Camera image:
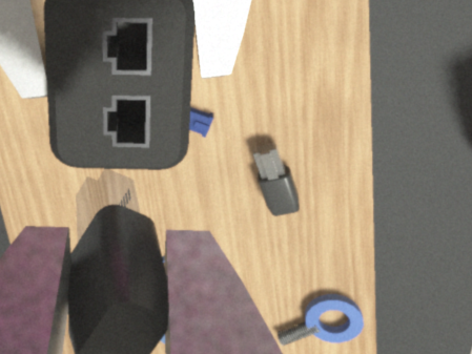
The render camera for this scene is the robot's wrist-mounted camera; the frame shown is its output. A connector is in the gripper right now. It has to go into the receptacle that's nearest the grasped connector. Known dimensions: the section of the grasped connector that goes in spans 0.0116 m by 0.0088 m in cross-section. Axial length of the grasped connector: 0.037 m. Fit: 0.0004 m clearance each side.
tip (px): (105, 195)
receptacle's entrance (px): (131, 121)
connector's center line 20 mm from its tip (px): (113, 263)
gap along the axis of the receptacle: 31 mm
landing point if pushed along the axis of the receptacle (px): (113, 121)
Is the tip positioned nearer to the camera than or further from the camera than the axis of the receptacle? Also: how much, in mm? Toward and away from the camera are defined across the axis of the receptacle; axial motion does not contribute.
0 mm
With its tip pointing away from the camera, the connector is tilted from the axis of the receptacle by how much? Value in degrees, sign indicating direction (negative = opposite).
1
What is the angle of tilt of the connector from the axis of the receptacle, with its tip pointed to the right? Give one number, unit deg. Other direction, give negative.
-7
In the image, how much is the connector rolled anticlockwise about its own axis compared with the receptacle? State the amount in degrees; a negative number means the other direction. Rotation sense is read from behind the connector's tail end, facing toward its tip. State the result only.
-29
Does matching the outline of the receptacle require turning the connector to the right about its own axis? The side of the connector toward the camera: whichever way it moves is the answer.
no
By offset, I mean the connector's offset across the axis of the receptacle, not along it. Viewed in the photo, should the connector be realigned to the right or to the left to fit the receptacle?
Right
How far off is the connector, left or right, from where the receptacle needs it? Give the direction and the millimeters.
4 mm left
